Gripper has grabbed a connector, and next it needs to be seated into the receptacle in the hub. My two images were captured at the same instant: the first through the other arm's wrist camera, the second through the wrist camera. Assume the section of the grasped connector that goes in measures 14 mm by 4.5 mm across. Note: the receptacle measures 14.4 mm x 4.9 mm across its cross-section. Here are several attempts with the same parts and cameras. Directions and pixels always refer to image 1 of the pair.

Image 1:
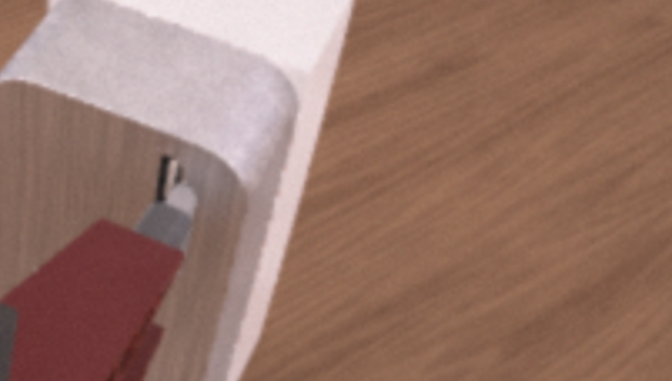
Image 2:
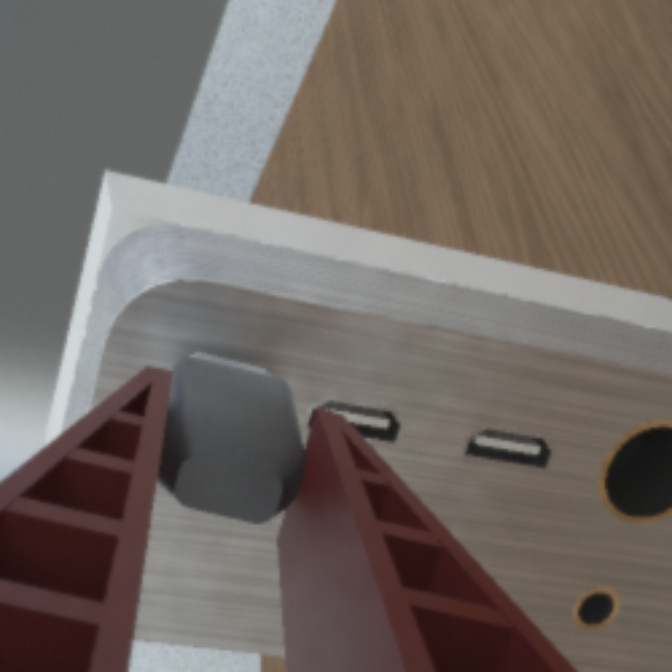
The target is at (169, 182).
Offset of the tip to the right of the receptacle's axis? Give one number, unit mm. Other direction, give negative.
5.5
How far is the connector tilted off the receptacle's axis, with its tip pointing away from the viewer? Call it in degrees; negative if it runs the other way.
9
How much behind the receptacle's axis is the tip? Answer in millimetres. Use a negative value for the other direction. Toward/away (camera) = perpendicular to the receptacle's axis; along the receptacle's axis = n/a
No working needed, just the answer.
3.2
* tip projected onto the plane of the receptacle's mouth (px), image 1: (186, 205)

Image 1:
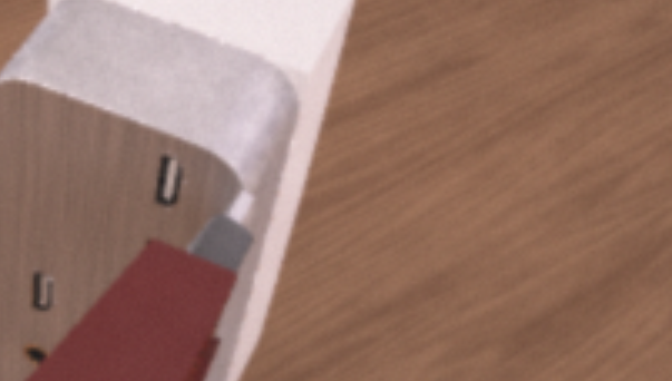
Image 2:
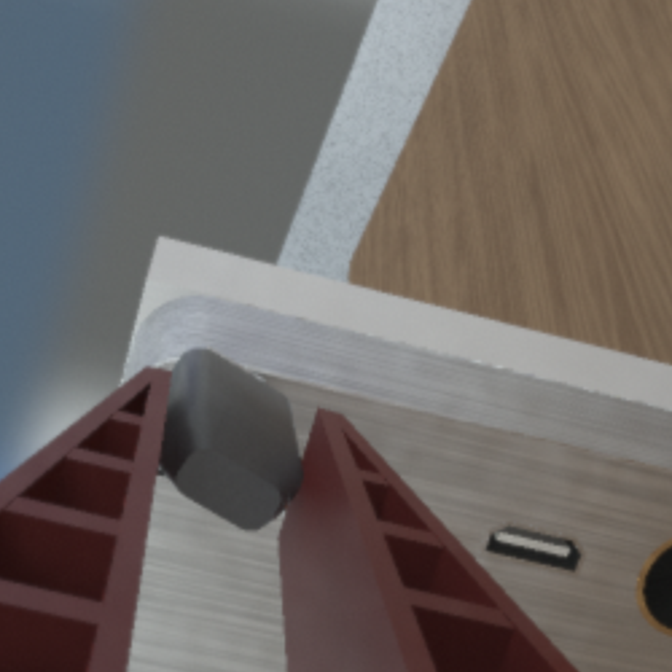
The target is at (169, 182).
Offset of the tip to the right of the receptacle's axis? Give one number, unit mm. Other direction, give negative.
15.1
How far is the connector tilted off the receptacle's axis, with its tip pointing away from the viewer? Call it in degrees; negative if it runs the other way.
1
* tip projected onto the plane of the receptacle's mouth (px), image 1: (237, 213)
